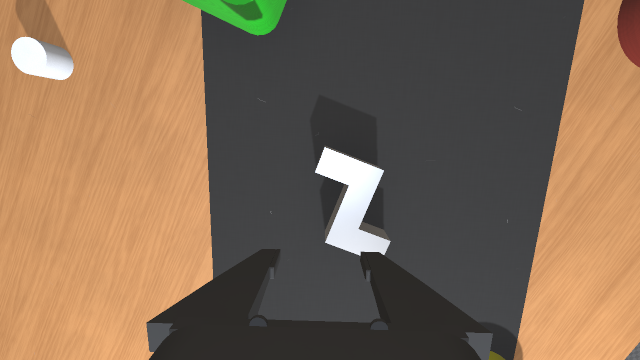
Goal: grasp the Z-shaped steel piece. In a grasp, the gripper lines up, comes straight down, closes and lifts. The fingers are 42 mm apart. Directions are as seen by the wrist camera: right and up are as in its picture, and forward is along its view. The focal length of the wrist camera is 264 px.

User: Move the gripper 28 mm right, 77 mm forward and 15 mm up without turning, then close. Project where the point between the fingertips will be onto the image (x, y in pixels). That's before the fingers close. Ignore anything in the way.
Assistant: (353, 209)

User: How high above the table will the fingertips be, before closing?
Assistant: 29 mm

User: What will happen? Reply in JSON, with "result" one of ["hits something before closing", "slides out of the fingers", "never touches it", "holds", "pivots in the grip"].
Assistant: {"result": "never touches it"}
